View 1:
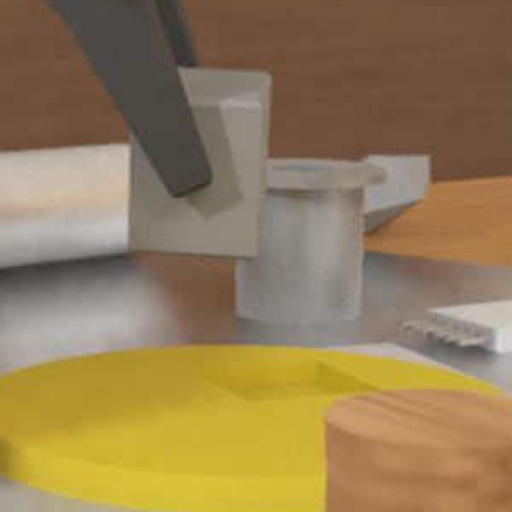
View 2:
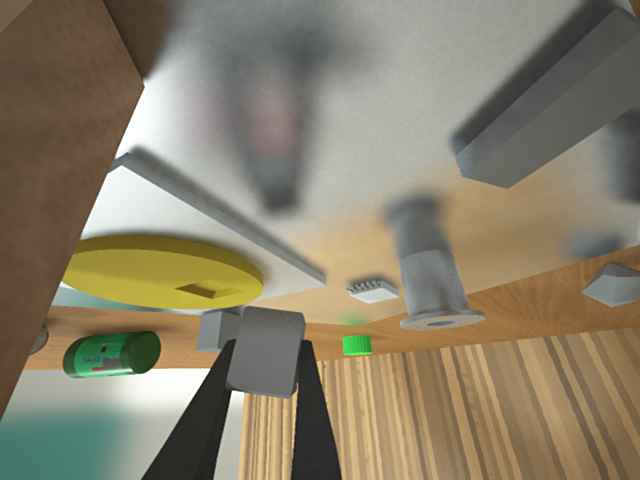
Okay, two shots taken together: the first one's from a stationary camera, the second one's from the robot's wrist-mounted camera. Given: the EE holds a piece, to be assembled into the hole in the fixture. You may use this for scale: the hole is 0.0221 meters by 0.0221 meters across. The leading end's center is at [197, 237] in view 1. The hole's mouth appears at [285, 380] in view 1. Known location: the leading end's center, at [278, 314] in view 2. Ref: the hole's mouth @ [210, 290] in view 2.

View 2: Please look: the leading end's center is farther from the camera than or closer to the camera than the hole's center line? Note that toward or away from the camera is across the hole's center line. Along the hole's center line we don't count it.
Closer
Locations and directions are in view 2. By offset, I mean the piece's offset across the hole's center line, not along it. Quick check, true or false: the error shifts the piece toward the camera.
True
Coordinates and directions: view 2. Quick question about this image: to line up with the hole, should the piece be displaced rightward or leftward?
It should be displaced leftward.
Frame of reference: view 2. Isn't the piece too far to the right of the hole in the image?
Yes
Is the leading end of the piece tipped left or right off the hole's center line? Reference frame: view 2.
Right
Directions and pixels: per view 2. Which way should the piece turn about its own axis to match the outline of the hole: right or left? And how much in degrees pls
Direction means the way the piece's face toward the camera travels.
Left, 28.2°
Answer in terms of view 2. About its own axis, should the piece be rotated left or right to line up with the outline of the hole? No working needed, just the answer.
Left
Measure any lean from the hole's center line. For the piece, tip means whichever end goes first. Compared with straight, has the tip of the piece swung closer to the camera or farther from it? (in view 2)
closer
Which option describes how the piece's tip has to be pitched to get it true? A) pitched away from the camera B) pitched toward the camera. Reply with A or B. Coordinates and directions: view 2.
A
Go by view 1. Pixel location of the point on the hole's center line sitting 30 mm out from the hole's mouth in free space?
[289, 185]
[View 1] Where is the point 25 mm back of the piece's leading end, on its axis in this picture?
[202, 93]
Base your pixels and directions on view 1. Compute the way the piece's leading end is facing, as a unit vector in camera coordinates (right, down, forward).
[-0.03, 0.92, 0.40]
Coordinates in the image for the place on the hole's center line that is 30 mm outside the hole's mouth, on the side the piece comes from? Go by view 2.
[199, 359]
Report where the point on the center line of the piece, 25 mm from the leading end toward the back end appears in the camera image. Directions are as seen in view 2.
[264, 386]
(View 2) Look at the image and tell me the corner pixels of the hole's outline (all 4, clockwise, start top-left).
[173, 288], [208, 279], [244, 291], [211, 299]
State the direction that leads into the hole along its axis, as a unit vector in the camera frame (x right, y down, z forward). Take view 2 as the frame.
[-0.05, -0.88, 0.47]
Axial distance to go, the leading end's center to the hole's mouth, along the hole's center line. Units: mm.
16.4 mm
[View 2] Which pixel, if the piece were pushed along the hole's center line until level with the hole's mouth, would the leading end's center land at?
[279, 274]
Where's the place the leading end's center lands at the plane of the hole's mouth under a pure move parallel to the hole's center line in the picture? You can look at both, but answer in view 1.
[196, 332]
